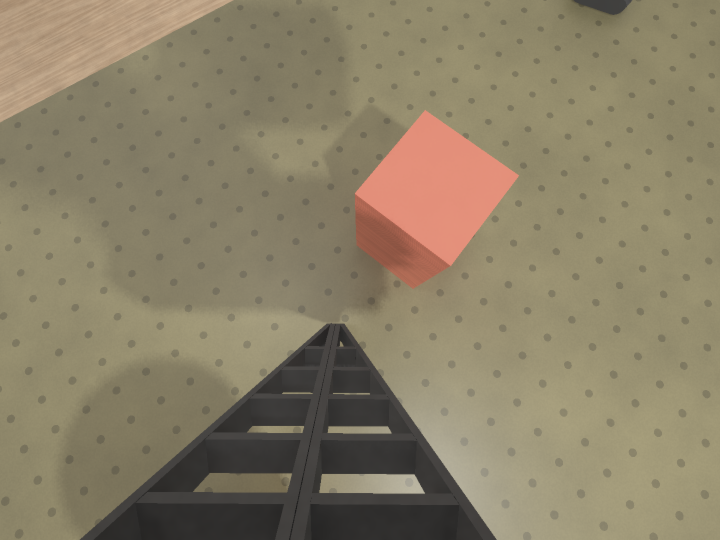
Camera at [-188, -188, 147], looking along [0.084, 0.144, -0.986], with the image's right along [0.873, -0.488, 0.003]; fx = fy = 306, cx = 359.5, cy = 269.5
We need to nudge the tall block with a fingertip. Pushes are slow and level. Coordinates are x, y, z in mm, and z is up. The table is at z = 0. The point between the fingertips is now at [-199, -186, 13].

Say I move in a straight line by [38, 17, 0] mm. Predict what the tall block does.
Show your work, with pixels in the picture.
The push goes from [335, 331] to [392, 254].
In the picture, it goes mostly up.
The center of mass is at [417, 218]. Projected to the push's height, it's at [410, 232].
The push's line passes through the center of mass.
Pushing up, through the center of mass, slides it with almost no turn.
Answer: It slides along with almost no turn.
